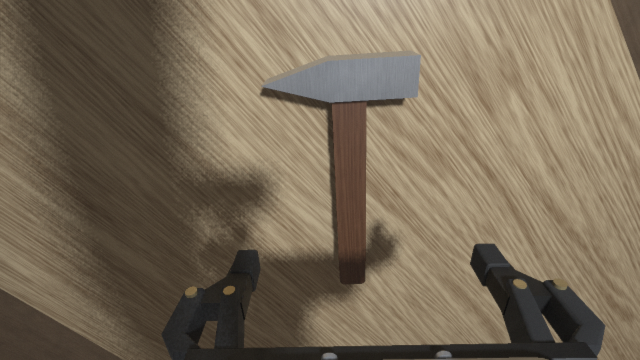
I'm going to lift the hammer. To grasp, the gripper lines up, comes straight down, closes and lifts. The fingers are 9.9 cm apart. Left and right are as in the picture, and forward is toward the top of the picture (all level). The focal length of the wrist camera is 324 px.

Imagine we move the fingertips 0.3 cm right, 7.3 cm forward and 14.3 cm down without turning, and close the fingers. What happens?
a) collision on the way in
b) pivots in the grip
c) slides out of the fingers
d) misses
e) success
c

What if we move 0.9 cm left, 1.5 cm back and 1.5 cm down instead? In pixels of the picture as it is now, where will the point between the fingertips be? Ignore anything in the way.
[342, 260]

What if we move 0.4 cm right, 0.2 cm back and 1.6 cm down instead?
[368, 238]

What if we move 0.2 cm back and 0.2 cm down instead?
[363, 256]

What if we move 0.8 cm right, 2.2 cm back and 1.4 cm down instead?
[374, 271]
